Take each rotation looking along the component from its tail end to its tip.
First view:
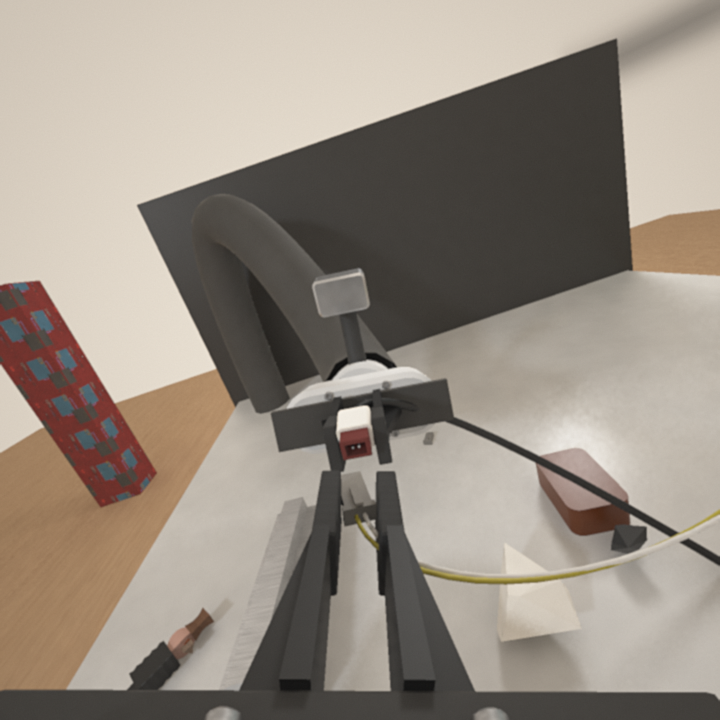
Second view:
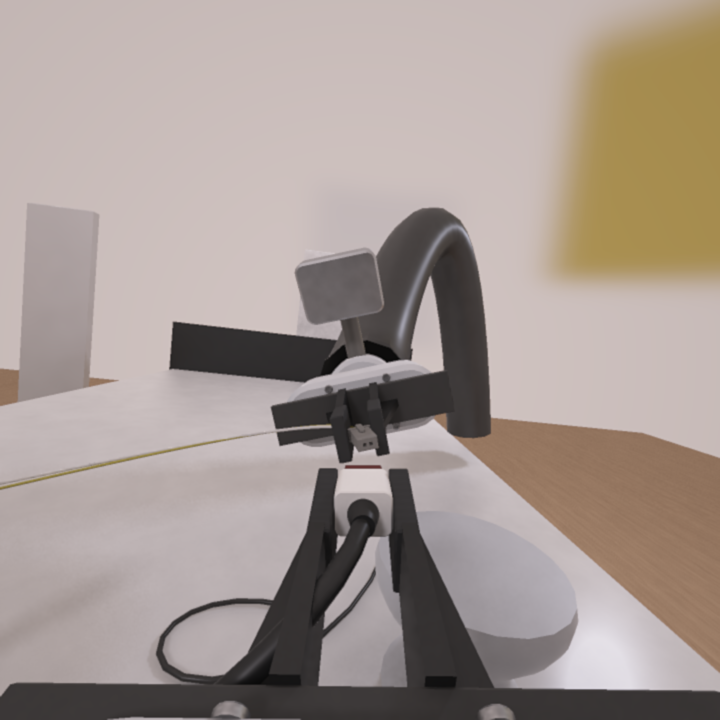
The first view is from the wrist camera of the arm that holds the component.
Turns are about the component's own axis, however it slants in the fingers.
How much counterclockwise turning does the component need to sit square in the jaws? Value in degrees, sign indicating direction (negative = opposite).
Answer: -4
